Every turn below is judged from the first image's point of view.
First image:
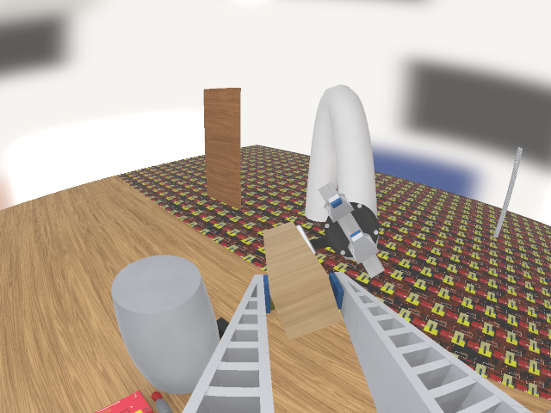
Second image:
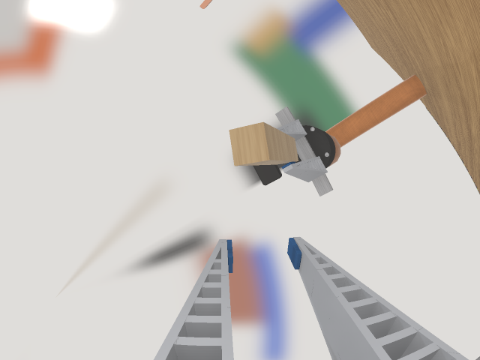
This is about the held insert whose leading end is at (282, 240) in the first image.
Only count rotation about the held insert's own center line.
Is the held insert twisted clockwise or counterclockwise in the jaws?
counterclockwise
